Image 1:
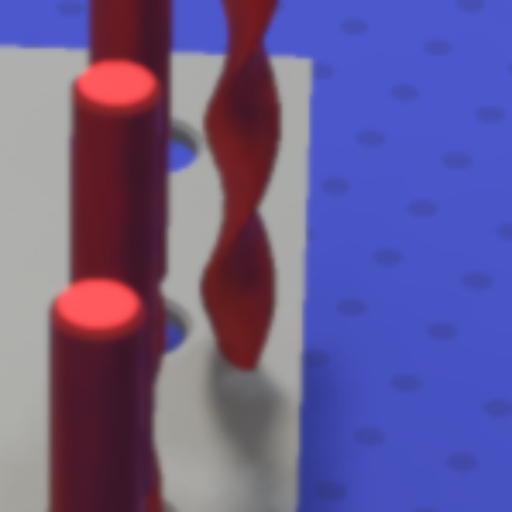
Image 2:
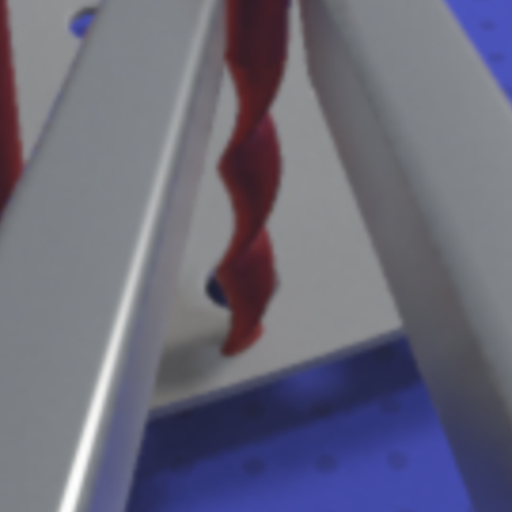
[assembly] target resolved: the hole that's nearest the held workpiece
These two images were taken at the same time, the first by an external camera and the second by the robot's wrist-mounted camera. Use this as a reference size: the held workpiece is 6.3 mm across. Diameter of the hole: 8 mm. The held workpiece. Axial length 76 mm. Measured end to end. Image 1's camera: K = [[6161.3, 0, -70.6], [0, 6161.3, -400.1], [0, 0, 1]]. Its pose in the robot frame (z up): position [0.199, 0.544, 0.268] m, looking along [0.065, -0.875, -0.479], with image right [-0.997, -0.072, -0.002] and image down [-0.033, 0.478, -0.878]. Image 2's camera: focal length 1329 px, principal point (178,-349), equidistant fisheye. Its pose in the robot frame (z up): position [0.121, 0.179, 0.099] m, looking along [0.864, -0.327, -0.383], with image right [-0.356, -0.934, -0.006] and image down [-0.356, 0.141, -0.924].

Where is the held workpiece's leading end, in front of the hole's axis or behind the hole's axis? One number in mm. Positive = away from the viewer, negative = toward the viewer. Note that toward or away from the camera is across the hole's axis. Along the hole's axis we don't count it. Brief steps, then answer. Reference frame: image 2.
Image 2: bottom at (242,339), hole at (239,282)
Image 1: bottom at (236,350), hole at (137,325)
Let g be the gap along the axis, d the offset away from image 2's camera, and s the offset to the right in image 2
s ≈ 0.5 mm
In image 2 it looks -6.4 mm out along the axis: 0.65 g + 0.76 d = -6.4
In image 1 it looks 7.9 mm across the axis (right is positive): -0.9 d + 0.45 s = 7.9
Solving: g = 0.1 mm, d = -8.5 mm
Answer: -8.5
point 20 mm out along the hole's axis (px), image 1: (140,116)
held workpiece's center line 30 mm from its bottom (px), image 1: (244,32)
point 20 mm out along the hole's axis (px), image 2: (244,159)
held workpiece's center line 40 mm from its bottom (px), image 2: (252,67)
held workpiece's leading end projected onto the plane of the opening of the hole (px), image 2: (242,340)
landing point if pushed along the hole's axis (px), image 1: (236,351)
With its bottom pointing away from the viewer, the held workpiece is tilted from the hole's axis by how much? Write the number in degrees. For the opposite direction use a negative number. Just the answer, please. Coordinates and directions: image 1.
0
